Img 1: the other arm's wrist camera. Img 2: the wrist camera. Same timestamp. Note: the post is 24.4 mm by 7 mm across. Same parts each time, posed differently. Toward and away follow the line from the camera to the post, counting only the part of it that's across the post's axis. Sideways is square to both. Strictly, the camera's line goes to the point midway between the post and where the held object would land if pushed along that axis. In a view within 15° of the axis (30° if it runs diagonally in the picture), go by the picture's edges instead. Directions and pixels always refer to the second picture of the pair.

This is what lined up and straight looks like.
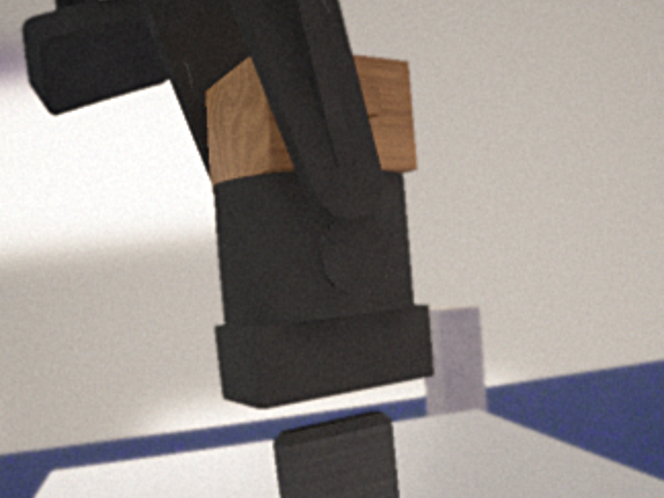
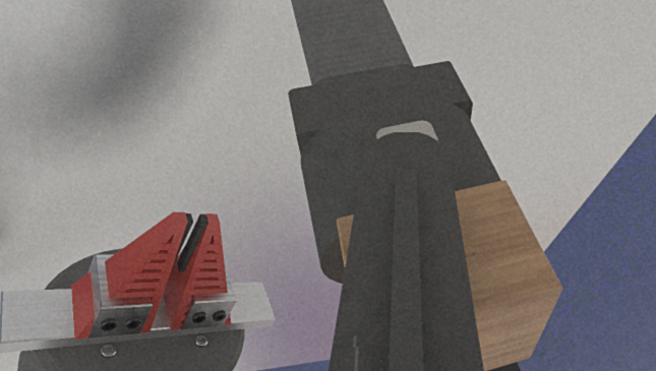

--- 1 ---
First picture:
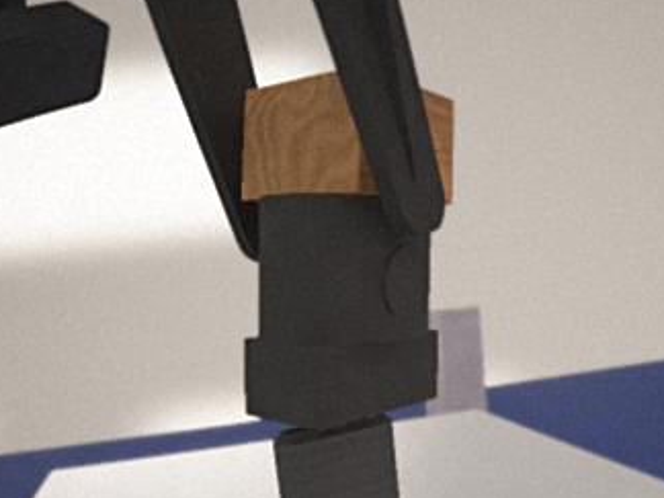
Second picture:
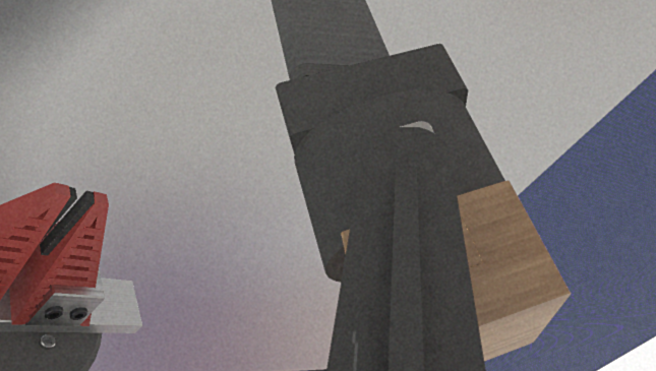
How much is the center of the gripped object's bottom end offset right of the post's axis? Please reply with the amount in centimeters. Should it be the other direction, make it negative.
0.28

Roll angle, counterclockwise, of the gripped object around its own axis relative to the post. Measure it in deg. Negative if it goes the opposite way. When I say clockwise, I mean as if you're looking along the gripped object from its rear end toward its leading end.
19

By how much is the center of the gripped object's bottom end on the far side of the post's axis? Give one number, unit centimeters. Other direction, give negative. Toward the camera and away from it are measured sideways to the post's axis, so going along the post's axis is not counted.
0.15
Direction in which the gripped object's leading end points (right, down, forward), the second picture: [-0.33, -0.78, 0.53]

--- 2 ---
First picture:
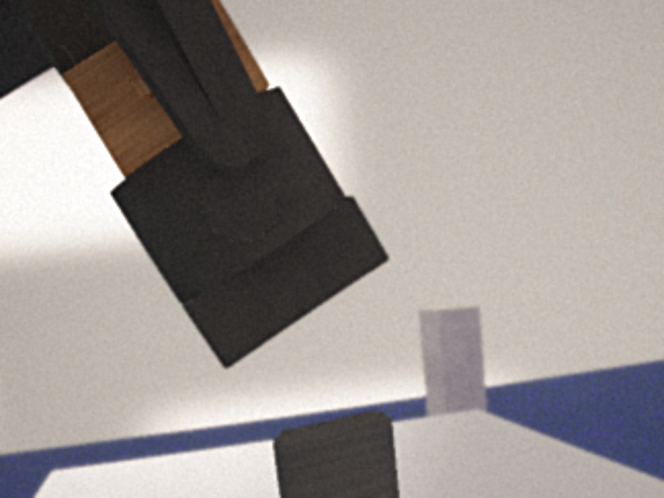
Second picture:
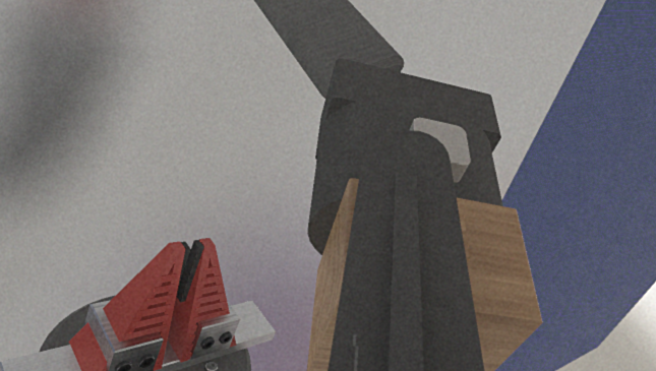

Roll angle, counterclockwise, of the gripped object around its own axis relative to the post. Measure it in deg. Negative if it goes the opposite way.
-19

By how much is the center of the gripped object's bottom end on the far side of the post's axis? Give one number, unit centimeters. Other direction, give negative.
-0.68
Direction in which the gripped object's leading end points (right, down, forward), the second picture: [-0.03, -0.70, 0.71]

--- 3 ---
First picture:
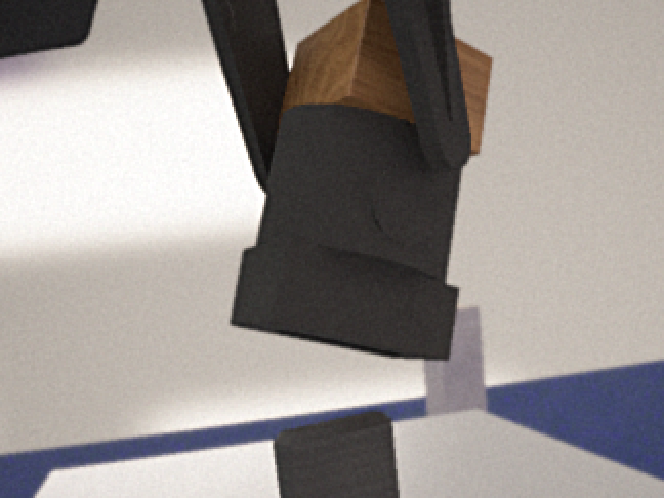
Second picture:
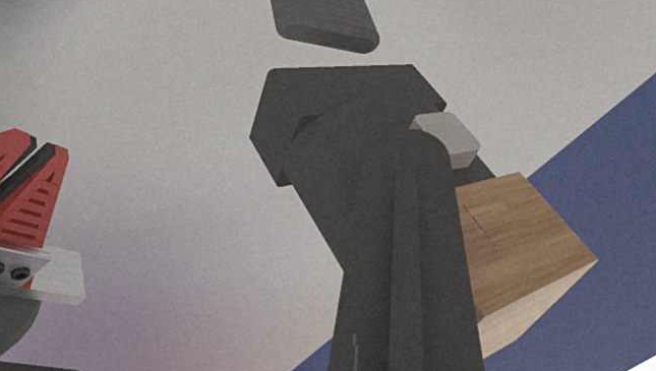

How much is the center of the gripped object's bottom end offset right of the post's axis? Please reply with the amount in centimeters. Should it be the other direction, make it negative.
-0.29

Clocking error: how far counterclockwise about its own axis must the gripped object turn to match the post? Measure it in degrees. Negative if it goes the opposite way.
0

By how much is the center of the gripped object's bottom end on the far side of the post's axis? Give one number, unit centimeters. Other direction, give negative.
0.47
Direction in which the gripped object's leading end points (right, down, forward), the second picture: [-0.53, -0.70, 0.48]
